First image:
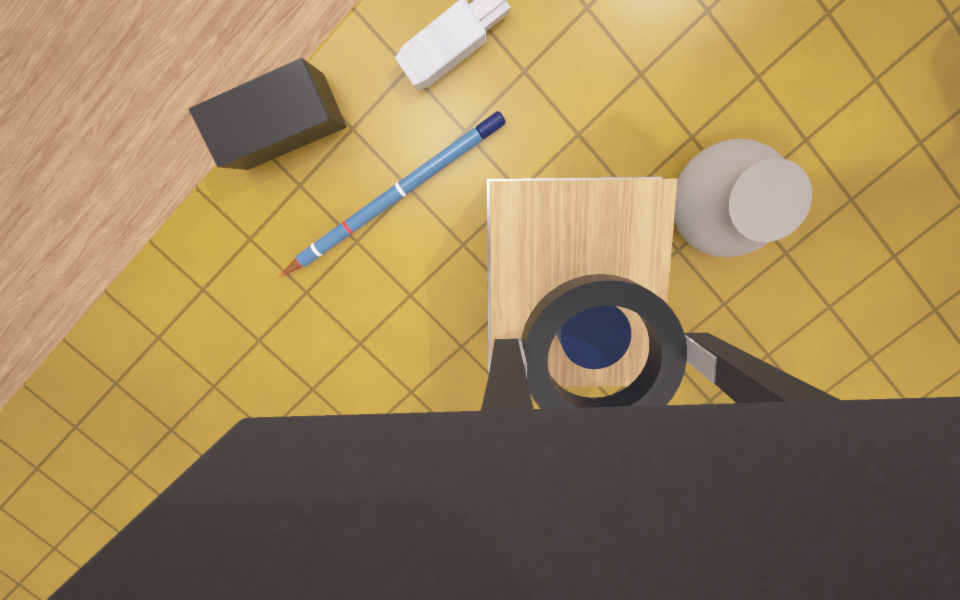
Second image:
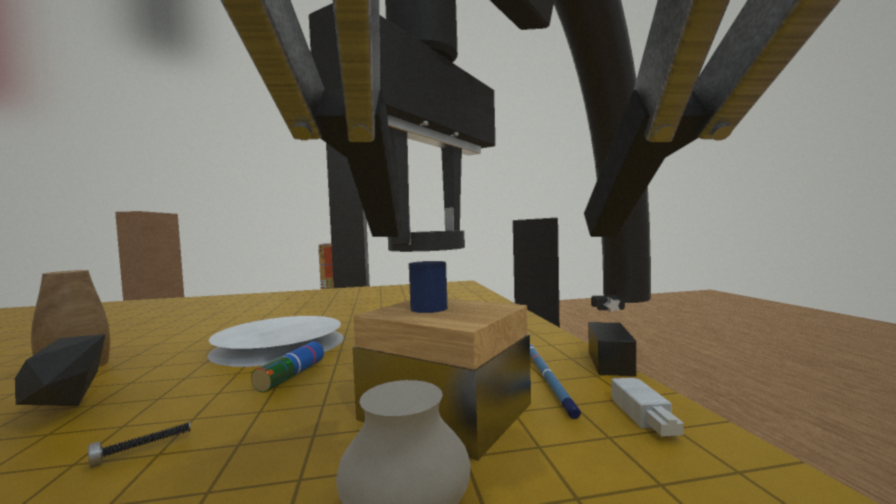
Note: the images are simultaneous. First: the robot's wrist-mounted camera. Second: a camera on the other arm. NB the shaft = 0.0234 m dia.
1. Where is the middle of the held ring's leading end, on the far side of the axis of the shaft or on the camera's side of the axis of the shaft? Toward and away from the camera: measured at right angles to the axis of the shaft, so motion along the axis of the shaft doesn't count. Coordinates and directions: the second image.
far side

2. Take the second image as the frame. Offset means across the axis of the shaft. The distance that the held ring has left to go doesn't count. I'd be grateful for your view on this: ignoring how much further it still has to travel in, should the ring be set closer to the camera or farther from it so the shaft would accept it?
closer
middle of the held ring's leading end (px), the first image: (596, 348)
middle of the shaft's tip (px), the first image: (596, 336)
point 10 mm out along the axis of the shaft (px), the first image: (603, 346)
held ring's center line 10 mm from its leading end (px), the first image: (604, 359)
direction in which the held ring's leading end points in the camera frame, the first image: [0.01, -0.23, 0.97]
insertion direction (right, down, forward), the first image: [0.01, -0.23, 0.97]
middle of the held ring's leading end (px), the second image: (426, 248)
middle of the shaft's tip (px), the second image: (427, 262)
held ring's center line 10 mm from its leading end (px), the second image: (426, 232)
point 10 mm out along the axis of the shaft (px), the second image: (426, 246)
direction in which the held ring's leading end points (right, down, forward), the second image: [0.04, 1.00, 0.07]
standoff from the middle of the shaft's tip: 8 mm
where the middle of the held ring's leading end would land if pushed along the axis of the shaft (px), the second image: (427, 262)
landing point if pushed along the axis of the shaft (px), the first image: (590, 340)
